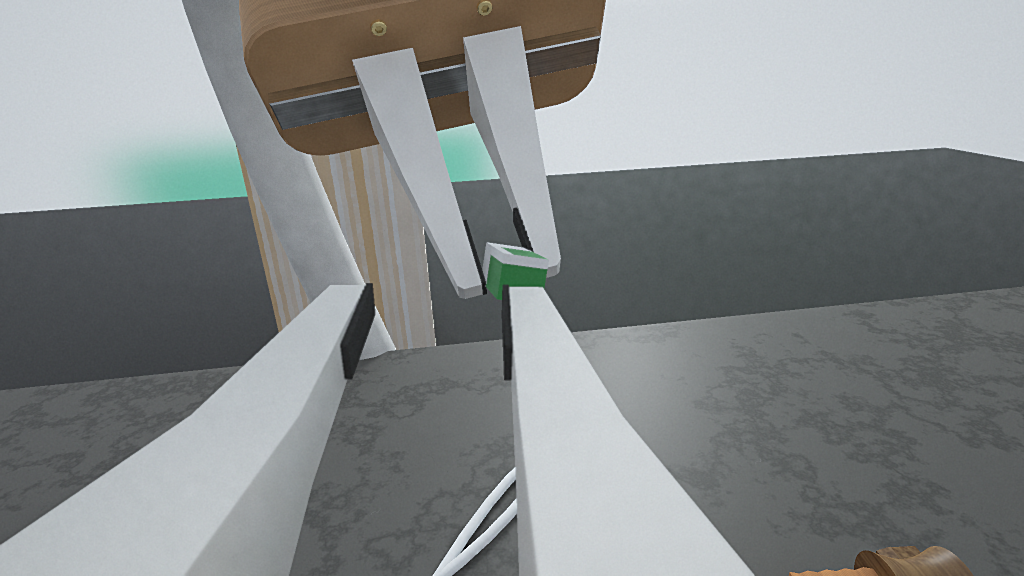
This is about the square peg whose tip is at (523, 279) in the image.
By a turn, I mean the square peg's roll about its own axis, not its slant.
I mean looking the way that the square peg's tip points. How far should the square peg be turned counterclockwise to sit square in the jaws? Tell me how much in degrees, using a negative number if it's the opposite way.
-22
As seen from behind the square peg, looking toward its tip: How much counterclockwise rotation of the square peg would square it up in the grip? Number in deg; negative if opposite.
-22
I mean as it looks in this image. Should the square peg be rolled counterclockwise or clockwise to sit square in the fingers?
Counterclockwise
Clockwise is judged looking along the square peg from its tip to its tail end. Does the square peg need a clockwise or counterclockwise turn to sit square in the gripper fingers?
Counterclockwise
